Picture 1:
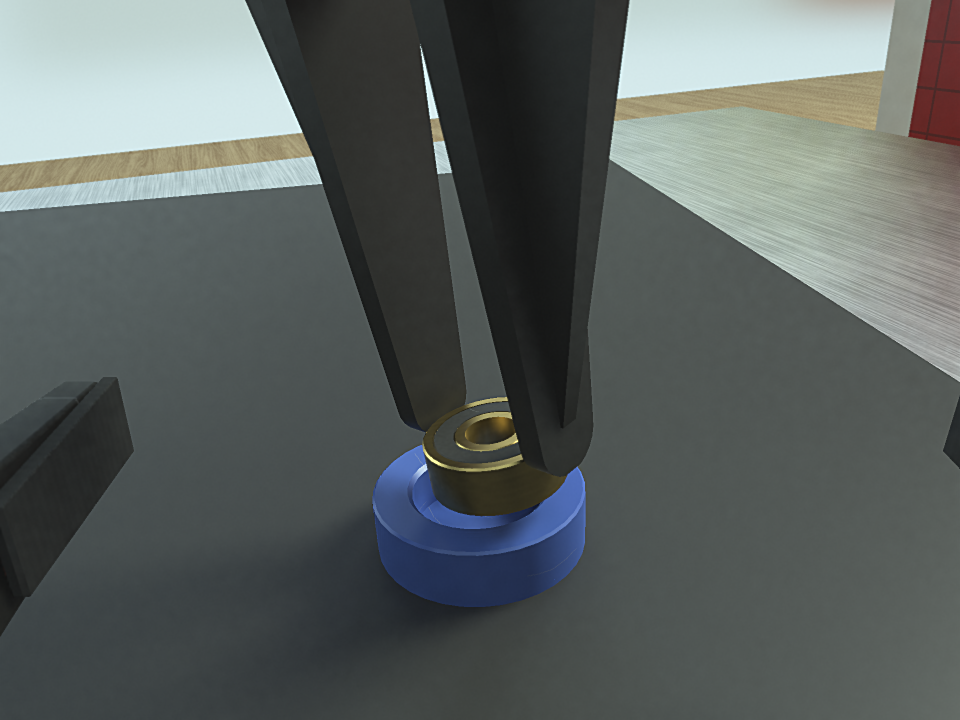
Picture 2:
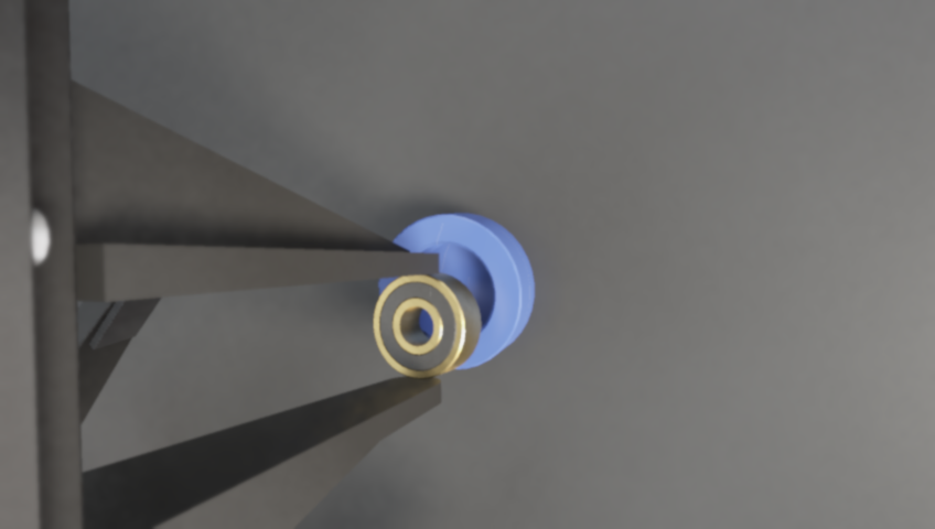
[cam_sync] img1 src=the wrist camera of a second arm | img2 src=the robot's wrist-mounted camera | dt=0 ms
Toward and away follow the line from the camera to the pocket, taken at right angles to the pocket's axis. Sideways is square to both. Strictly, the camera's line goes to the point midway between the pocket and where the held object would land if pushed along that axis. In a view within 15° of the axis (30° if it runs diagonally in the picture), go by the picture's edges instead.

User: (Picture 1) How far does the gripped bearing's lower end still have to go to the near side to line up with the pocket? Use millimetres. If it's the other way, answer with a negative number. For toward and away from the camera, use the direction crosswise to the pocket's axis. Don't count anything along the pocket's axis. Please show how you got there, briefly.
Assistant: Picture 1: leading end at (499, 474), pocket at (478, 485)
Picture 2: leading end at (435, 322), pocket at (446, 293)
Let g be the gap along the axis, d the offset away from picture 1's camera, and s the offset to the right in picture 1
s ≈ 3.7 mm
In picture 1 it looks 1.5 mm out along the axis: 0.83 g + 0.56 d - 0.01 s = 1.5
In picture 2 it looks 4.5 mm out along the axis: 0.44 g - 0.82 d - 0.37 s = 4.5
Solving: g = 4.9 mm, d = -4.5 mm
Answer: -4.5

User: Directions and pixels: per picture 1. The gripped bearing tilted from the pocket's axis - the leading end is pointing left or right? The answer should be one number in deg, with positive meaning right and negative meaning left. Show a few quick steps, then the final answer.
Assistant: Leading end at (499, 474)
10 mm back along its center line: (489, 421)
If it were straight, that would be at (497, 420)
The difference has a component of 7.3 px left
At about 6.33 px/mm, that's 7.3 / 6.33 = 1.2 mm
Its back end leans asin(1.2 / 10) = 7° that way, so its leading end points right
Answer: 7
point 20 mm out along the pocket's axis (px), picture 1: (471, 380)
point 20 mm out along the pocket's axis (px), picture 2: (404, 309)
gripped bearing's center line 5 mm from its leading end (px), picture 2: (424, 324)
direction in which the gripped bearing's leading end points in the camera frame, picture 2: [0.44, -0.02, 0.90]
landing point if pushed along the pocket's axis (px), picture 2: (444, 317)
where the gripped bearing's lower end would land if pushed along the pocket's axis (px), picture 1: (501, 499)

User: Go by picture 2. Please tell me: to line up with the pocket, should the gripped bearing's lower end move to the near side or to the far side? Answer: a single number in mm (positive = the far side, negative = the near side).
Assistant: -2.8

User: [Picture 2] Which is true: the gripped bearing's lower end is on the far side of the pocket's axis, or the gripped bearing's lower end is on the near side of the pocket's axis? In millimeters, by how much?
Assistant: 2.8 mm to the far side
